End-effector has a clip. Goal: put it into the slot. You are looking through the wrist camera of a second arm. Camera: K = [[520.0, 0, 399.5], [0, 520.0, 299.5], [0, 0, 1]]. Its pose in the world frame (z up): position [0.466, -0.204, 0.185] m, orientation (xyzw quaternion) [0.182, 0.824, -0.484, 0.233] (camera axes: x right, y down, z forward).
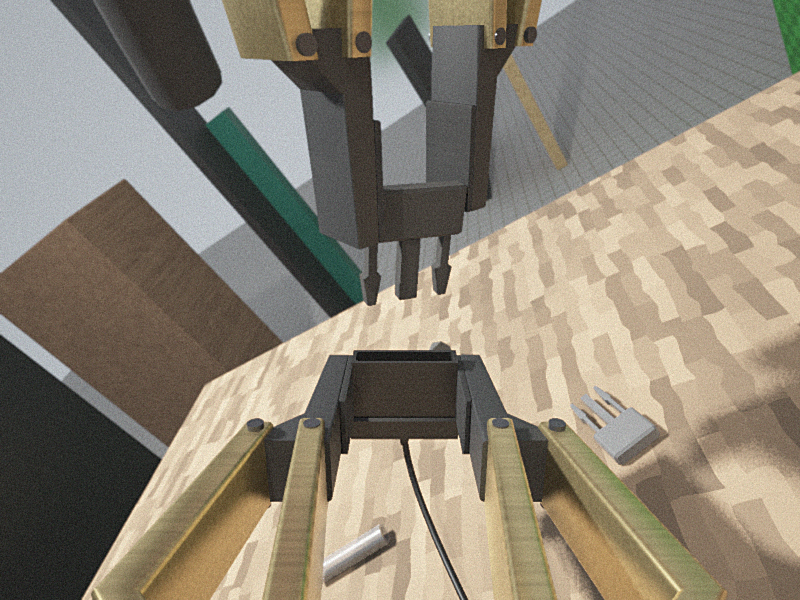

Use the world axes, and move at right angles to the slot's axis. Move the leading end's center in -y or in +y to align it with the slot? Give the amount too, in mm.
+y, 9.1 mm

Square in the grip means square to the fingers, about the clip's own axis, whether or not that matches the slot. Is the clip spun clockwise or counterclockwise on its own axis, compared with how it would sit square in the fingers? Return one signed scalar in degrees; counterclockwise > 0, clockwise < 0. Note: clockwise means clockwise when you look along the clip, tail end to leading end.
-19

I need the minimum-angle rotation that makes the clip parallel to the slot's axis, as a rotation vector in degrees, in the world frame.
[0, 3, 0]

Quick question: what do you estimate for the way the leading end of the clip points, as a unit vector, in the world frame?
[0.60, -0.01, -0.80]

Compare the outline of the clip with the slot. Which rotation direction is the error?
Counterclockwise

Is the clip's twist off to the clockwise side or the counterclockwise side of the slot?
counterclockwise

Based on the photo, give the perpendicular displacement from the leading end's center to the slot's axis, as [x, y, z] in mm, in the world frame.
[0.7, 9.1, 0.5]

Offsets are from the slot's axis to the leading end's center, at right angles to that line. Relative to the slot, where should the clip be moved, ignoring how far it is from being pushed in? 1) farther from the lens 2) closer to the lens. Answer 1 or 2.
2

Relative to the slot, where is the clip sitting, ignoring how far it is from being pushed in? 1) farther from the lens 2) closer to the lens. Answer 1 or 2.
1
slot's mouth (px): (404, 356)
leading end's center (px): (405, 297)
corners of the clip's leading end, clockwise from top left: (363, 300), (440, 288), (446, 293), (367, 306)
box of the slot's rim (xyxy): [355, 351, 454, 360]
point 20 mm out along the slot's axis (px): (405, 304)
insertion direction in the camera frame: [0.00, 0.88, 0.47]
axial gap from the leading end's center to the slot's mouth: 18.1 mm
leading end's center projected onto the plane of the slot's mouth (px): (405, 341)
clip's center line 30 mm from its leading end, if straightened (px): (405, 212)
